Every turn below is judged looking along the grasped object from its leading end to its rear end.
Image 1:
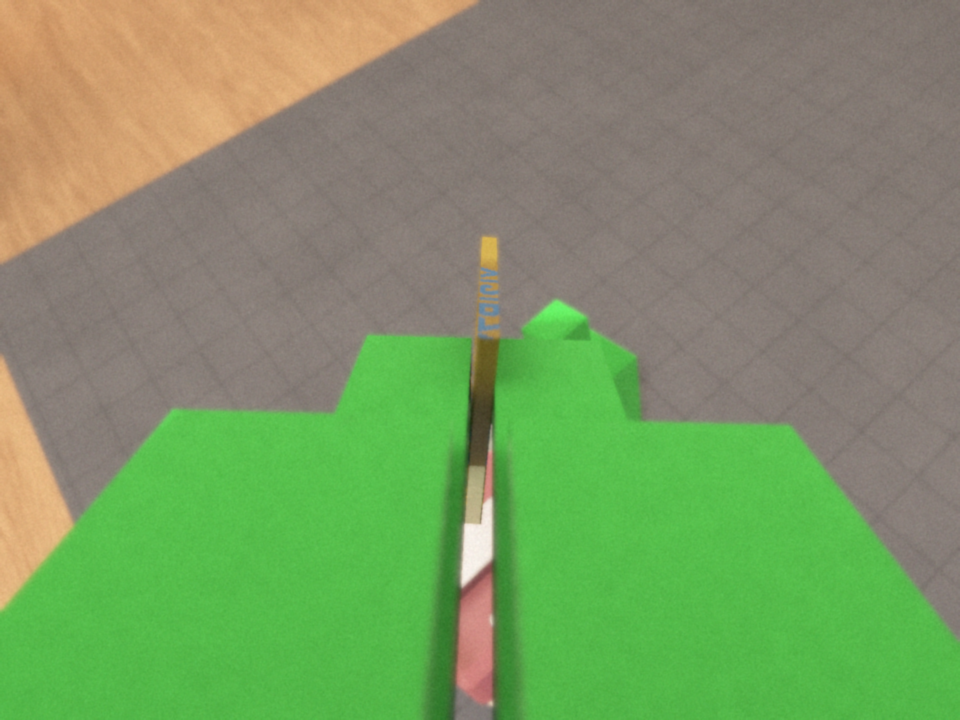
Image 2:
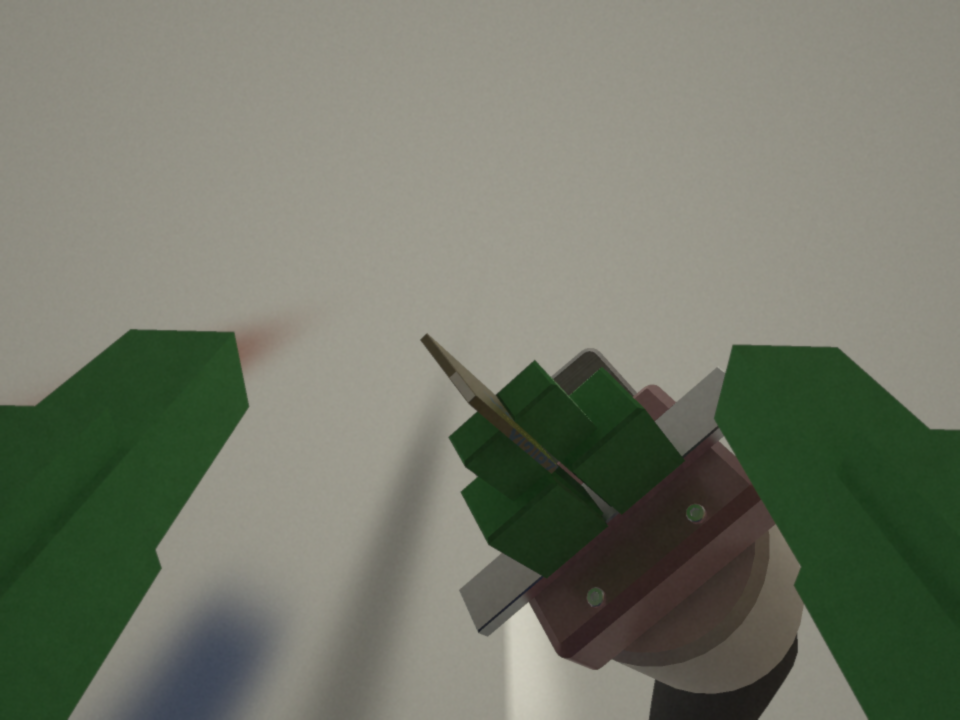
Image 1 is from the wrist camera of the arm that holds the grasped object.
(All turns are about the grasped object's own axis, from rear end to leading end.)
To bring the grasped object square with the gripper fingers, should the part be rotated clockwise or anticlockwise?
Clockwise
